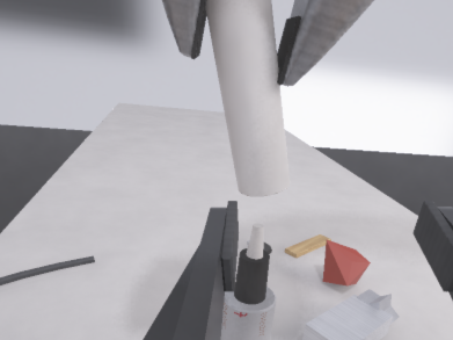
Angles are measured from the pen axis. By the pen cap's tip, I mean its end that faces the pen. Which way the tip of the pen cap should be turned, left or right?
It should be turned to the left.

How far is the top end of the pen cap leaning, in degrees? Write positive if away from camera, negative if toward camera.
-5°

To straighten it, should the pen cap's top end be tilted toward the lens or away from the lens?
Away from the lens, 5 degrees.
